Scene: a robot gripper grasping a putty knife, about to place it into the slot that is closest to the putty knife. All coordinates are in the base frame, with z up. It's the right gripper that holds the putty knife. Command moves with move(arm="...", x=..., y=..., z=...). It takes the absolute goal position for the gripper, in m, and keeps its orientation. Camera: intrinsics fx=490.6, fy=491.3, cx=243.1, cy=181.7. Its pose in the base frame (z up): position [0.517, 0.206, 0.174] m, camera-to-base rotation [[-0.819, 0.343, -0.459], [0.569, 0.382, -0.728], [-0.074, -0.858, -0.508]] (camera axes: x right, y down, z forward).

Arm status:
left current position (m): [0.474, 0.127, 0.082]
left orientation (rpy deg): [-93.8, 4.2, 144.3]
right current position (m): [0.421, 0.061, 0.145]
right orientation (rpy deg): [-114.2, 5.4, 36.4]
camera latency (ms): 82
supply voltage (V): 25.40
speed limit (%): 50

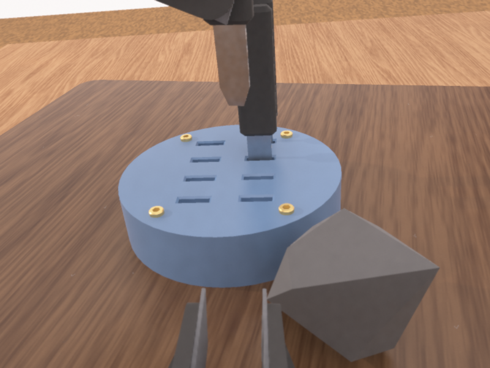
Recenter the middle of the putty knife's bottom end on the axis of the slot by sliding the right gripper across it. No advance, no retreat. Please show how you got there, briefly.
Now at [0.421, 0.061, 0.145]
Move by [-0.002, 0.006, 0.000]
x: 0.421 - 0.002 = 0.419
y: 0.061 + 0.006 = 0.067
z: 0.145 + 0.000 = 0.145
So: move(arm="right", x=0.419, y=0.067, z=0.145)
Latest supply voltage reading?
25.40 V
